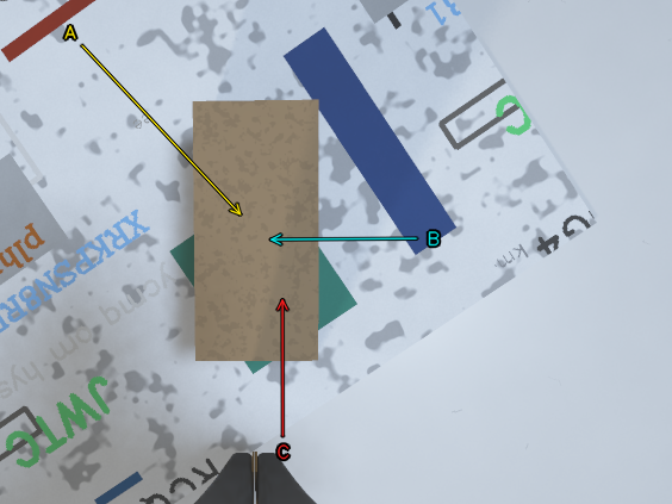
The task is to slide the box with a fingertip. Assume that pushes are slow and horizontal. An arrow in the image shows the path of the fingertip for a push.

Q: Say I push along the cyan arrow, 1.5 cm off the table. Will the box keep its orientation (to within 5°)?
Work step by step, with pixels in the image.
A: The push goes from [416, 238] to [271, 239].
In the image, it goes mostly left.
The center of mass is at [255, 238].
The push's line passes through the center of mass.
Pushing left, through the center of mass, slides it with almost no turn.
Answer: Yes.
